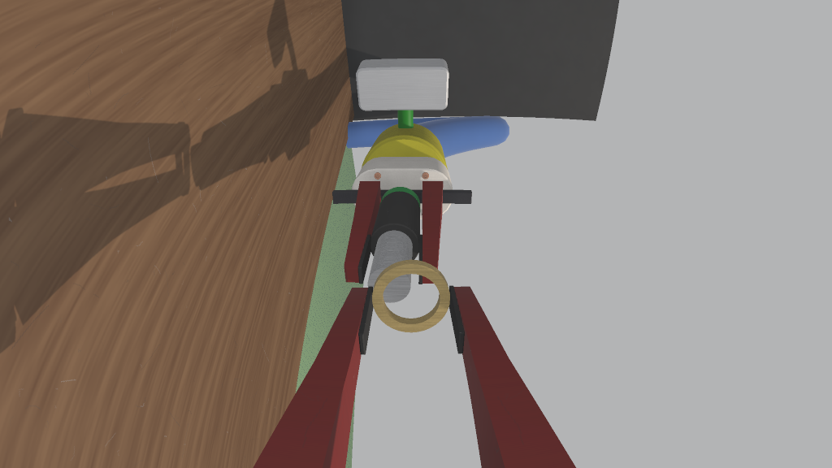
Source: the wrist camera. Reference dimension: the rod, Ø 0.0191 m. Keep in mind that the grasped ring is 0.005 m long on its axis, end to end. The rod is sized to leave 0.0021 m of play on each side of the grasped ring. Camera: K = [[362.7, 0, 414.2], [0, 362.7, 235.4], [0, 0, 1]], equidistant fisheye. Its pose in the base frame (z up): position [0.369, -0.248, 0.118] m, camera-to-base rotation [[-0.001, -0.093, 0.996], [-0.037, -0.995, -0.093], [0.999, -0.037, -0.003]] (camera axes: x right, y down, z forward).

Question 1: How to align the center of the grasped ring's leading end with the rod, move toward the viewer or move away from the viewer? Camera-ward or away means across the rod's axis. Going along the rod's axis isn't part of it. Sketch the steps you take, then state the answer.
Leading end at (411, 294), rod at (389, 285)
Gap along the axis ≈ 9.2 mm
Pushed straight on, it lands at (411, 282)
Its miss has a component of 5.4 px toward the viewer
Scale that way ≈ 1.88 px/mm
Offset = 5.4 / 1.88 = 2.9 mm
=> Away
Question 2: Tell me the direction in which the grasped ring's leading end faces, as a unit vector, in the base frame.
[0.97, 0.23, -0.02]
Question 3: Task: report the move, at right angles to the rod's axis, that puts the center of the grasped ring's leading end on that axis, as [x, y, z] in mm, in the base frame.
[0.9, -1.4, -10.0]
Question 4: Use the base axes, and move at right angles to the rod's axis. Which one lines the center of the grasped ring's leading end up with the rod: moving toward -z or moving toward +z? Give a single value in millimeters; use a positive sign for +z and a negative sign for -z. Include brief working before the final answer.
Move to the right ≈ -9.7 mm, along [0.02, -0.13, 0.99]
Move away from the viewer ≈ 2.9 mm, along [0.36, -0.92, -0.13]
z: -9.7 × 0.99 + 2.9 × -0.13 = -10.0 mm
=> -10.0
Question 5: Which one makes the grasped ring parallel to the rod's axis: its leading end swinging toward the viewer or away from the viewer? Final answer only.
Toward
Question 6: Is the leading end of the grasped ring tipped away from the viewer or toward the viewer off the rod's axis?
Away
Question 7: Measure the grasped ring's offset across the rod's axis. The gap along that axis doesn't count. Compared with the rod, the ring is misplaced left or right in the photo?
Right
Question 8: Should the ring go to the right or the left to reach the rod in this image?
The left
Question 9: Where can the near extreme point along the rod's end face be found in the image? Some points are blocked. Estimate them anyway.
(390, 267)
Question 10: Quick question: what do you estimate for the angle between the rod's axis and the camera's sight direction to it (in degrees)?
35°
